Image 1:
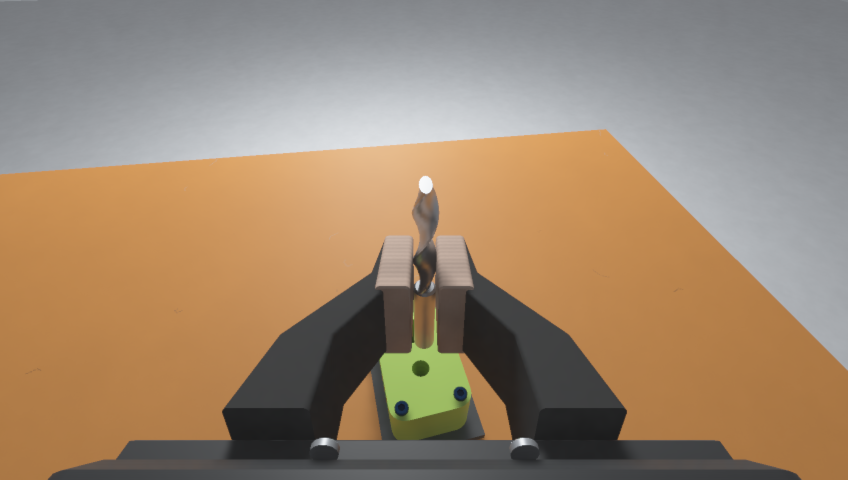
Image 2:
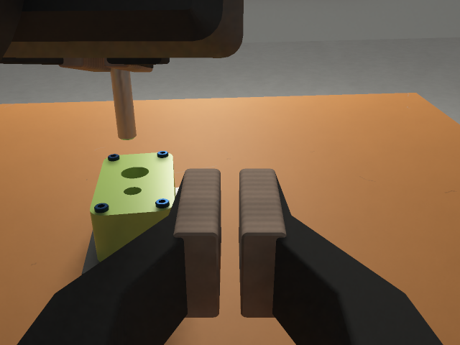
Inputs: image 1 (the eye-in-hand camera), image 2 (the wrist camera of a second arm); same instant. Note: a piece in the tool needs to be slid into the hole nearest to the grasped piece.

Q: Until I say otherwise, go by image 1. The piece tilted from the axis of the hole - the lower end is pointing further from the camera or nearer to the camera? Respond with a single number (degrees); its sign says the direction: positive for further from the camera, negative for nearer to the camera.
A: 0
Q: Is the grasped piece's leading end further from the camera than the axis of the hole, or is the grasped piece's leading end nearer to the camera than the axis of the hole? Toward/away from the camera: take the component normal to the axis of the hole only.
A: Nearer
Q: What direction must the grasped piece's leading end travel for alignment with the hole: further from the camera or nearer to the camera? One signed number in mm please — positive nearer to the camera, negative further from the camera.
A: -3
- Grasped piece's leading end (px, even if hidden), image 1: (424, 341)
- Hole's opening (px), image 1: (420, 368)
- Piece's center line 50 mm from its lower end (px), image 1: (424, 259)
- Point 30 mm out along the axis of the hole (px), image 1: (420, 333)
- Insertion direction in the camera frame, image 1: [0.00, 0.72, 0.69]
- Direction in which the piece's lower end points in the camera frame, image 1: [-0.01, 0.72, 0.69]
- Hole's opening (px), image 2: (132, 190)
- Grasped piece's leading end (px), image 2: (127, 137)
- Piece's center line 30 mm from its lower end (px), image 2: (120, 71)
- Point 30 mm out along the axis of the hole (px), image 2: (125, 131)
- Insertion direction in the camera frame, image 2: [0.02, 0.91, 0.42]
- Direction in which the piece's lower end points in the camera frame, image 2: [0.02, 0.91, 0.42]
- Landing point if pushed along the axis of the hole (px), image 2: (133, 193)
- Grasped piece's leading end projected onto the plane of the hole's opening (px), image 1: (423, 373)
